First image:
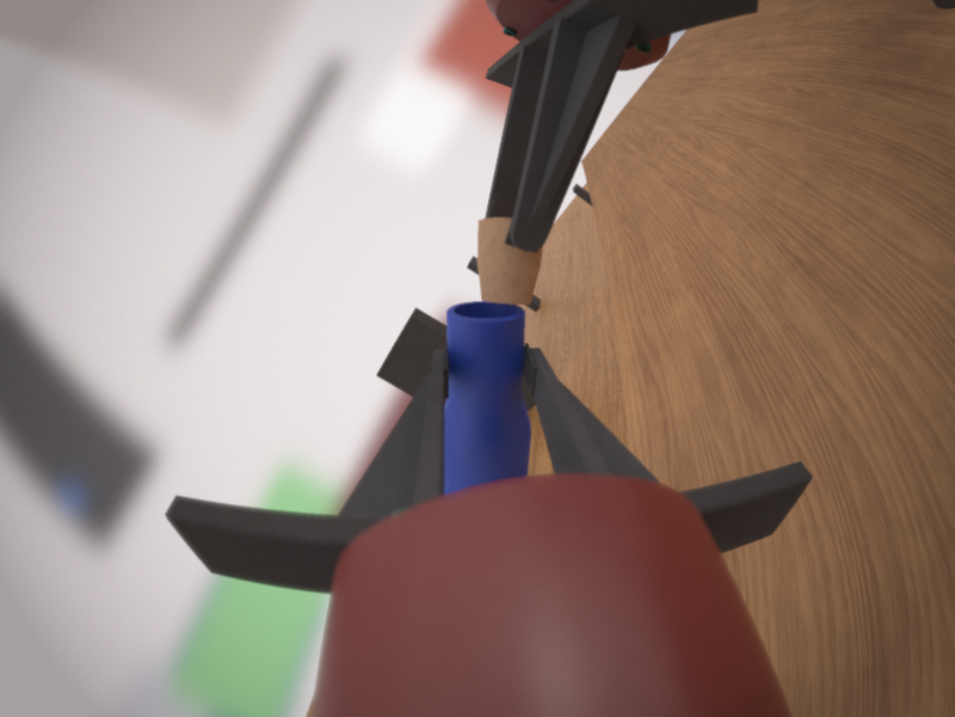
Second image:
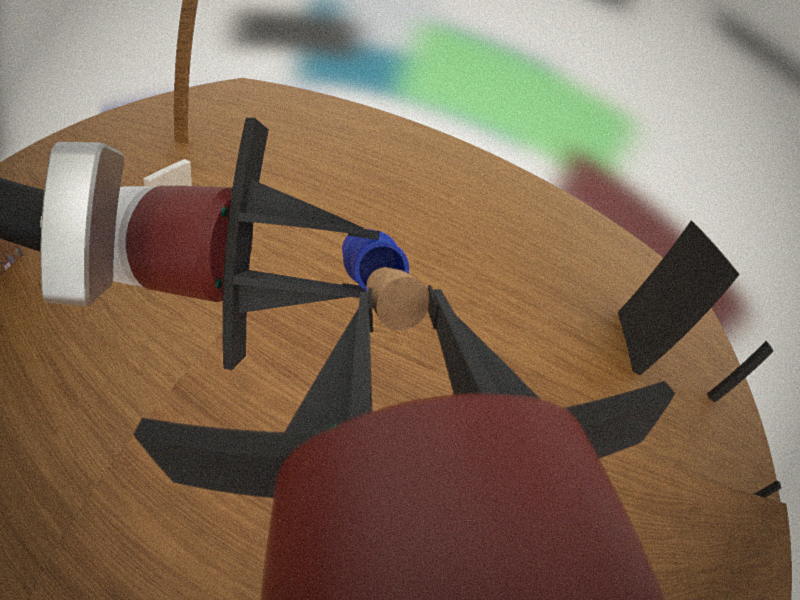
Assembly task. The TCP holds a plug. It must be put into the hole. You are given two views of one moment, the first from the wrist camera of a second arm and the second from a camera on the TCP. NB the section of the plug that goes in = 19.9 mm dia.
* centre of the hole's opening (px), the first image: (485,309)
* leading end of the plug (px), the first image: (505,302)
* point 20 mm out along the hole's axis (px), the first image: (485,245)
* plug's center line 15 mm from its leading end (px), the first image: (509,254)
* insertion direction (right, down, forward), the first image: [0.01, 0.93, 0.36]
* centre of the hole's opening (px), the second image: (382,269)
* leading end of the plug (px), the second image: (383,284)
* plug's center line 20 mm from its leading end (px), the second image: (399,300)
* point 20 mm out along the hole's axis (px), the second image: (389,276)
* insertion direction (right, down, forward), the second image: [-0.17, -0.22, 0.96]
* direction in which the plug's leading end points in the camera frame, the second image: [-0.33, -0.32, 0.89]
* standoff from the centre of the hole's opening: 1.9 mm
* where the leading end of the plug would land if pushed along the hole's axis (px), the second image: (383,283)
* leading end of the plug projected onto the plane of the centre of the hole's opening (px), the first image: (505,308)
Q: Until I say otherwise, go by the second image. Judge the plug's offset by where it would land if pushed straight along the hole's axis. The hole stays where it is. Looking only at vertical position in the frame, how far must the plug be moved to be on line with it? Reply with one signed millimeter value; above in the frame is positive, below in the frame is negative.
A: +6.5 mm
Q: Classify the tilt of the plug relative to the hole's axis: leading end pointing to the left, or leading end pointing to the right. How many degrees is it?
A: left, 10°
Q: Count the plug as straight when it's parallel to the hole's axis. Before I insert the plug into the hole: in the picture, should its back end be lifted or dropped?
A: Lifted
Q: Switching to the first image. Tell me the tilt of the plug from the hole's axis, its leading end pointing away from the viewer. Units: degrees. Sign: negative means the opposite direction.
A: -11
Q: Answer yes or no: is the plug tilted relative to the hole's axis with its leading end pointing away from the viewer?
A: no
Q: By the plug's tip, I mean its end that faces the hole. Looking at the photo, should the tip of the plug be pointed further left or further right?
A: It should be pointed further right.
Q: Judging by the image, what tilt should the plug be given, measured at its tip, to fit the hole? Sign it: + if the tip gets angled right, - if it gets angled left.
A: 4°
